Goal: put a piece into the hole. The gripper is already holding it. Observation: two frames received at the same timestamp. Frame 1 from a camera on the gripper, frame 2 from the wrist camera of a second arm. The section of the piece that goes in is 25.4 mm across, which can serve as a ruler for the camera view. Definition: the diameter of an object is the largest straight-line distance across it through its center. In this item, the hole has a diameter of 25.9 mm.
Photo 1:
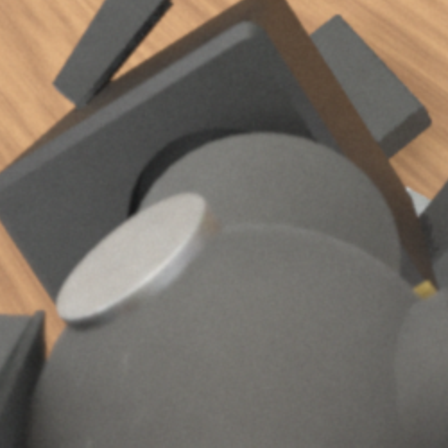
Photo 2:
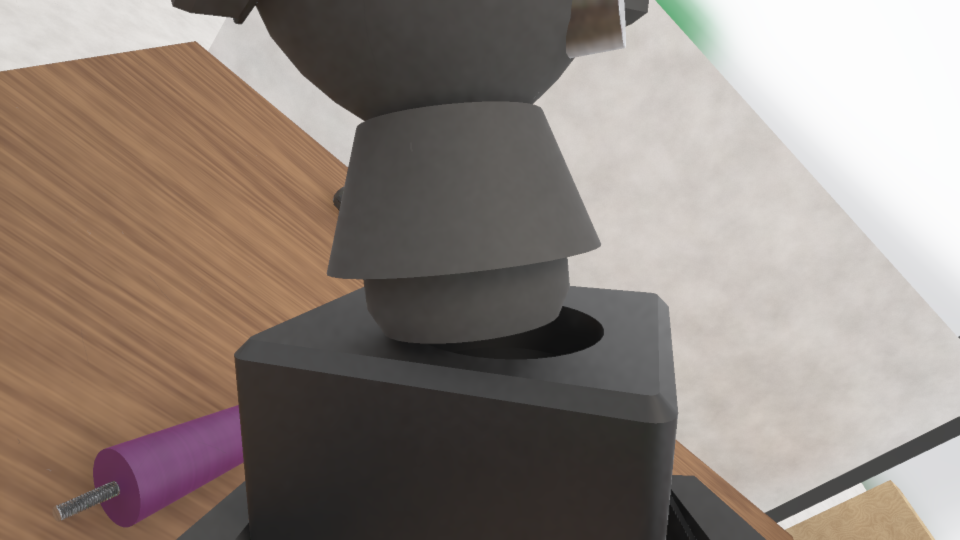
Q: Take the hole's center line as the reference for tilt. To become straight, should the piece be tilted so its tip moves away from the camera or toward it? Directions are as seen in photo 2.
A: It should be tilted so its tip moves away from the camera.

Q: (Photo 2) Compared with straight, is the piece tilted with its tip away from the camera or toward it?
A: It's tilted with its tip toward the camera.

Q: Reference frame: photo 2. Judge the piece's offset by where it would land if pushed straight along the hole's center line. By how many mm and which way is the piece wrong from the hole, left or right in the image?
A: 4.6 mm left

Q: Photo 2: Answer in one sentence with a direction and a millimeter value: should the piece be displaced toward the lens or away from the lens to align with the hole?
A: It should be displaced 3.9 mm away from the lens.

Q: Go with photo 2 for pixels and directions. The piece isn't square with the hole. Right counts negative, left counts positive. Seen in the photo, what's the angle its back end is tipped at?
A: 6.8°

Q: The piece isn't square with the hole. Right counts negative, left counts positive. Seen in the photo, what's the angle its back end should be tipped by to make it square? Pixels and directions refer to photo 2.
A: -6.8°

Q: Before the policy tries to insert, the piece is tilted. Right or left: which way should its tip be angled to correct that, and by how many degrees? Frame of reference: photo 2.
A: Left, 6.8 degrees
